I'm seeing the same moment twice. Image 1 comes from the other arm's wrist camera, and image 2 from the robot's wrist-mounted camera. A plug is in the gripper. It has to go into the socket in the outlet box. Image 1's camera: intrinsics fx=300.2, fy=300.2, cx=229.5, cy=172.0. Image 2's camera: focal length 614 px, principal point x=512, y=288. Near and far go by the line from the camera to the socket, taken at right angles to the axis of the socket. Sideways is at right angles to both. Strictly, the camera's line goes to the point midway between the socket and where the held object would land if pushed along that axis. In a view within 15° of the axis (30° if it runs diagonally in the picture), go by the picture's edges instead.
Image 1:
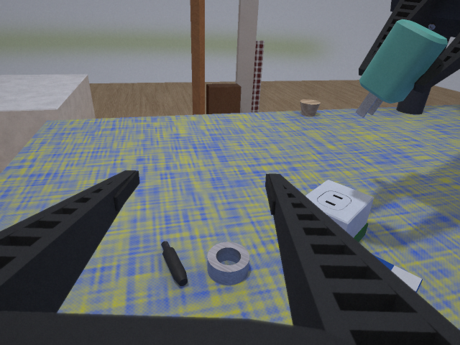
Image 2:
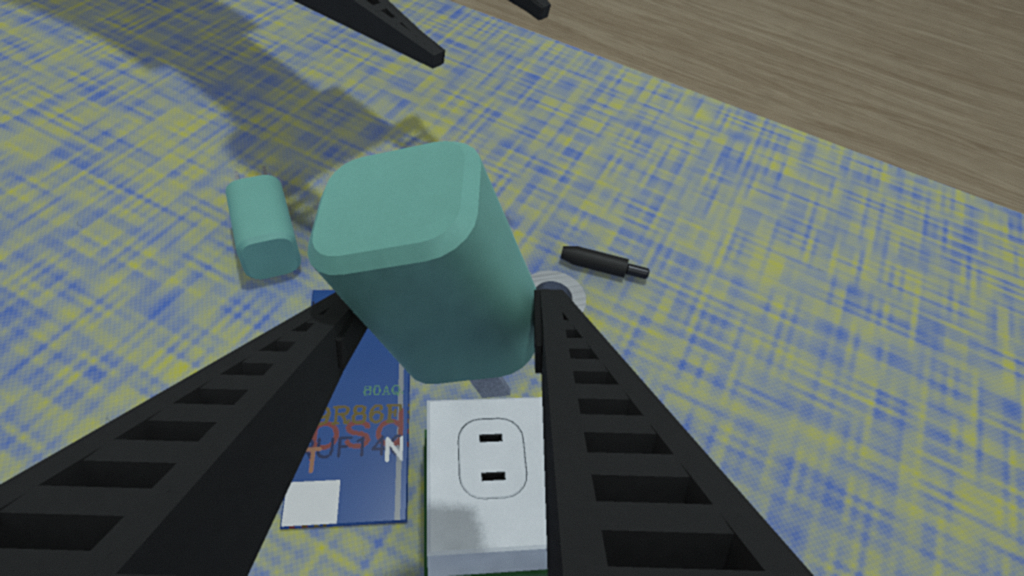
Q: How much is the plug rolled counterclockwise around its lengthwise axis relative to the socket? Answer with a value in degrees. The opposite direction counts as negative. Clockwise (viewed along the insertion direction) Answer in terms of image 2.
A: -6

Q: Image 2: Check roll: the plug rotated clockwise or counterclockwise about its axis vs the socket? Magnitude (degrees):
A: clockwise, 6°

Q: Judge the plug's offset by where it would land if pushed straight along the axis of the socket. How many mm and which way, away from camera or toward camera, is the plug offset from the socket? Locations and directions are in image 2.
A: 8 mm toward the camera.

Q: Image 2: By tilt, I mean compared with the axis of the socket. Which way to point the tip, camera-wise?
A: Toward the camera.

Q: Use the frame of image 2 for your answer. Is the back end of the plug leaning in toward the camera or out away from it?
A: toward

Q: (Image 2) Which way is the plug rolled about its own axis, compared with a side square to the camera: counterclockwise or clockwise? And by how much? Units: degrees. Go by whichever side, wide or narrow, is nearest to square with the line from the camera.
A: clockwise, 30°
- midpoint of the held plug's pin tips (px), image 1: x=364, y=113
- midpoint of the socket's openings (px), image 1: x=334, y=200
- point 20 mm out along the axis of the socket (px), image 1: x=339, y=177
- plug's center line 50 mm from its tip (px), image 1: x=415, y=41
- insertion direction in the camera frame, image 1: [-0.04, 0.89, 0.46]
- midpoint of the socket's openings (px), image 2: x=492, y=456
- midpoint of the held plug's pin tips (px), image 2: x=497, y=368
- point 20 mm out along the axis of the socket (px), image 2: x=497, y=430
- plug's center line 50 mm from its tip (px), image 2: x=407, y=225
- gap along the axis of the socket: 68 mm
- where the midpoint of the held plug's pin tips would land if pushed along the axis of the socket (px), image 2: x=480, y=478
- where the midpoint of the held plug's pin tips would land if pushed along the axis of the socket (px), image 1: x=343, y=198

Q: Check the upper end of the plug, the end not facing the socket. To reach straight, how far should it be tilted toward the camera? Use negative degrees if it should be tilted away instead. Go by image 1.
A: -7°

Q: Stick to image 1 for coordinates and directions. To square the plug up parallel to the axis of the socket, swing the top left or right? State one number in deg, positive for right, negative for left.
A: -20

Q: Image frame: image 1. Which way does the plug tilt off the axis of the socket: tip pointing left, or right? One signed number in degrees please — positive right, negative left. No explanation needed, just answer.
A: -20
